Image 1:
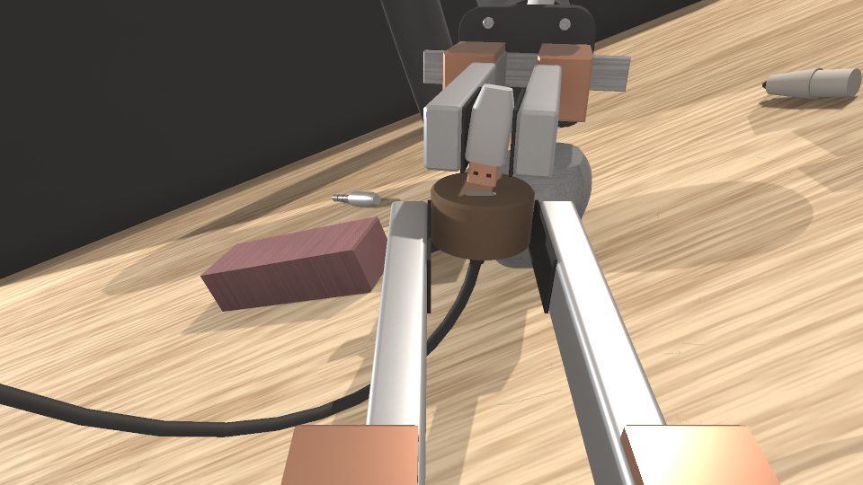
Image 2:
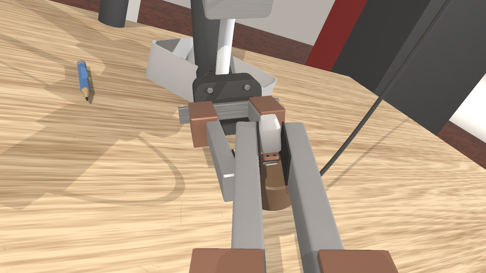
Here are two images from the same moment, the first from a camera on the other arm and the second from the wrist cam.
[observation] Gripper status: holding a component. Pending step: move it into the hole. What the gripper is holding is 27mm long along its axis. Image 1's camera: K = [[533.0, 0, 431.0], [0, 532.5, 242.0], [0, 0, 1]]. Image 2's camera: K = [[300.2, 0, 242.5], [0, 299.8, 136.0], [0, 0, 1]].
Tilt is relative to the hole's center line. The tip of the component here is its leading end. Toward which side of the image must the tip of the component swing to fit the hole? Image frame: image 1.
Right
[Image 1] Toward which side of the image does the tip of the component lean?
Left
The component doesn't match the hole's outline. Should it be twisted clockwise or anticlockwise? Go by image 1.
anticlockwise
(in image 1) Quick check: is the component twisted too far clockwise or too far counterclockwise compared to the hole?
clockwise
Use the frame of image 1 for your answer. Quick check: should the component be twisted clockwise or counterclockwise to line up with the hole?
counterclockwise
